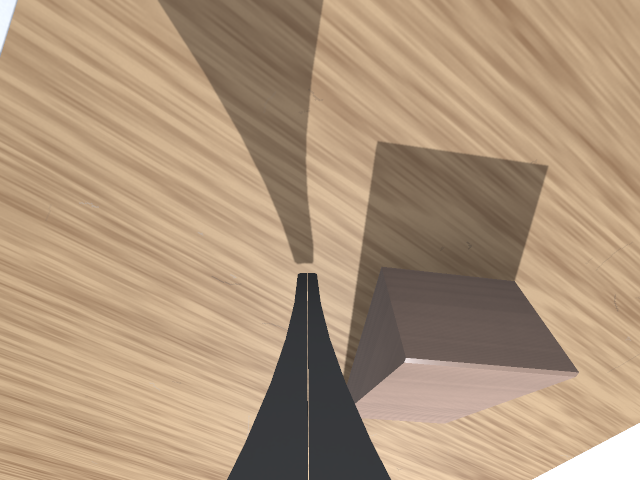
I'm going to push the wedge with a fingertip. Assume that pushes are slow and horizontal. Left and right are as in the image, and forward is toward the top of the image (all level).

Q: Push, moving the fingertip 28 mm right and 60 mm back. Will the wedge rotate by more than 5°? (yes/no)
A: yes

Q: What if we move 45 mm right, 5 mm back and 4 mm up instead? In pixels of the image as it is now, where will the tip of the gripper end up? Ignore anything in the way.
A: (431, 294)

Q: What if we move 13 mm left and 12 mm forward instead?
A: (268, 252)

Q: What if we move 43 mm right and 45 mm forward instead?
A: (447, 158)
